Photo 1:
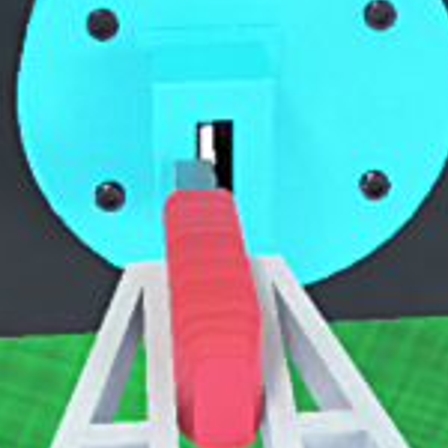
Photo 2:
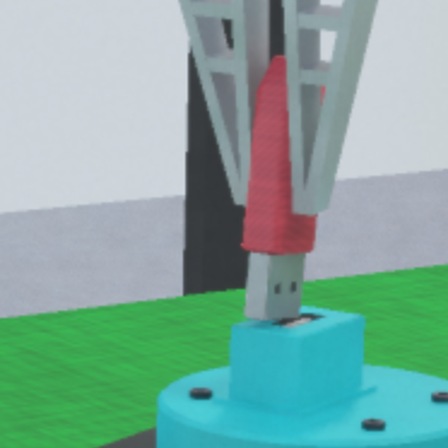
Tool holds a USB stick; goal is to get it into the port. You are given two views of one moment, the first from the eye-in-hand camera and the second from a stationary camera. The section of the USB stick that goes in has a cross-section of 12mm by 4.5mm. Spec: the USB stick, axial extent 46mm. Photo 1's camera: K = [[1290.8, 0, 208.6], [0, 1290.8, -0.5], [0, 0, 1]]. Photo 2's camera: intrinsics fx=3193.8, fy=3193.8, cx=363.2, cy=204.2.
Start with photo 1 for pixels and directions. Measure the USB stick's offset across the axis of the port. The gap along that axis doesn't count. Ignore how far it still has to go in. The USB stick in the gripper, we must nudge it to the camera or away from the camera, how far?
To the camera, 4.5 mm.

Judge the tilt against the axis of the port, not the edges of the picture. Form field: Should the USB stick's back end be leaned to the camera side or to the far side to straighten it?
The back end should be leaned 6° to the far side.

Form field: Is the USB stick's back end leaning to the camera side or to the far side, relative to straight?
The back end leans 6° to the camera side.

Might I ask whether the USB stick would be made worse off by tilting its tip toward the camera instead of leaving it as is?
No

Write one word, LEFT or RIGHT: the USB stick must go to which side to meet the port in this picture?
RIGHT
